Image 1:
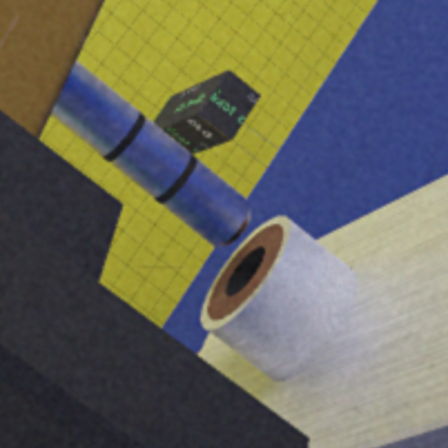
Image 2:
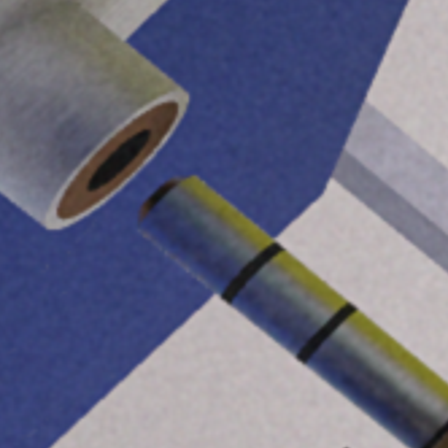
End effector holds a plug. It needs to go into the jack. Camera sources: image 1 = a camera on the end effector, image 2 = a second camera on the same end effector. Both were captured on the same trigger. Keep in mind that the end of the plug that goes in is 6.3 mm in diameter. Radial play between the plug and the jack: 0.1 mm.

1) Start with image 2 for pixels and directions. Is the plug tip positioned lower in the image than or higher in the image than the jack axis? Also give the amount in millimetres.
0.3 mm lower
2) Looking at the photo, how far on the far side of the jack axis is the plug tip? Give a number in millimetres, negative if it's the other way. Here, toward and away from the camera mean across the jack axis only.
3.6
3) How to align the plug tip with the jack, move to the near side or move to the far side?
Near side
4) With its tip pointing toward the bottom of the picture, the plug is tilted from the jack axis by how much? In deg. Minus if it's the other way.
-1
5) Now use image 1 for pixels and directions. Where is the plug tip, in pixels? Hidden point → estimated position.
[237, 228]
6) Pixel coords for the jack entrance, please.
[245, 271]
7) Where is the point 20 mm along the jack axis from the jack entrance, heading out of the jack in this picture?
[107, 163]
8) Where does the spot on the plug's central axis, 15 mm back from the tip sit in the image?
[137, 147]
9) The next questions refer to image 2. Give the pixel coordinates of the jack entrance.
[118, 159]
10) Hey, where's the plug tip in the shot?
[158, 195]
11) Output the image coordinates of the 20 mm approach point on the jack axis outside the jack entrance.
[326, 325]
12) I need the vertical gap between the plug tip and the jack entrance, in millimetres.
3.2
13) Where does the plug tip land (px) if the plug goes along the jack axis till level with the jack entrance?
[124, 169]
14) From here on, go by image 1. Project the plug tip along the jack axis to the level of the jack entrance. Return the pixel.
[259, 245]
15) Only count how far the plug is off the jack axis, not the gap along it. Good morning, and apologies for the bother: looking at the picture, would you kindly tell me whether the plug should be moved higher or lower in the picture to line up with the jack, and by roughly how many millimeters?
Lower, by 3.1 mm
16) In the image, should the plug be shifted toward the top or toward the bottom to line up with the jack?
Toward the bottom
